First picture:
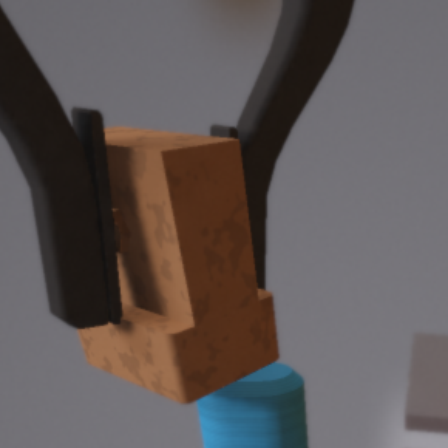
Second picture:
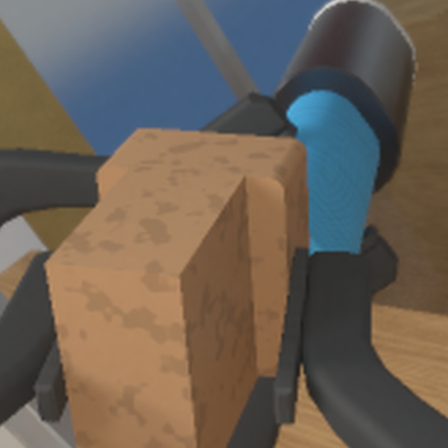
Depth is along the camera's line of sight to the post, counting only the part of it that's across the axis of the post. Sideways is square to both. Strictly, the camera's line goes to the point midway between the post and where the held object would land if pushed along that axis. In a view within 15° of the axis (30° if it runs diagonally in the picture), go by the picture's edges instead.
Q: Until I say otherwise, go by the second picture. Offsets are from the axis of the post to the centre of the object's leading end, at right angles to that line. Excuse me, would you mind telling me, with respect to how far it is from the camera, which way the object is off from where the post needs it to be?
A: Too near the camera

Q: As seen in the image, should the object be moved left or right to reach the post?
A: Right

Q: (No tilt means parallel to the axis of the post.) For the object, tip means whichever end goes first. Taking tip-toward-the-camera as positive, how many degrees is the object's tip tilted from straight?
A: 5 degrees

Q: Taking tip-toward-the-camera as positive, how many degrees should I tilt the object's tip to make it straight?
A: -5 degrees

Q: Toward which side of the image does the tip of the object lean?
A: Right

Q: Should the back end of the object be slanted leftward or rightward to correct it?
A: It should be slanted rightward.

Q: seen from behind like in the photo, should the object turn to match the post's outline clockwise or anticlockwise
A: anticlockwise

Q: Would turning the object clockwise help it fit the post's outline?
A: No.
